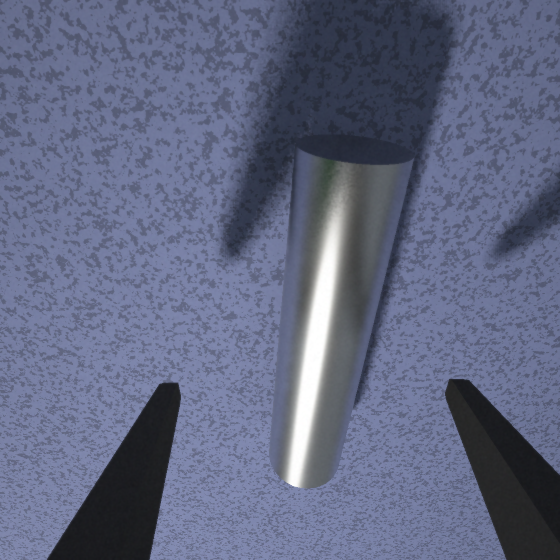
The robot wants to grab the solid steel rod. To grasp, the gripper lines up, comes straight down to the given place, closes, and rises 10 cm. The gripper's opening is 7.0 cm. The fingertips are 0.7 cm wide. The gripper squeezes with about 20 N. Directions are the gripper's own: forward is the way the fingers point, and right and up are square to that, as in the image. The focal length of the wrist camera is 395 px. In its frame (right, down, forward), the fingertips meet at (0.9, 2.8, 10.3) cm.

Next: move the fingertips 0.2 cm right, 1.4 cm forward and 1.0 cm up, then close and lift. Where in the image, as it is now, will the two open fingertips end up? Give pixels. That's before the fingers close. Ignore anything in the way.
(193, 325) and (443, 323)

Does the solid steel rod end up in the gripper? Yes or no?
Yes
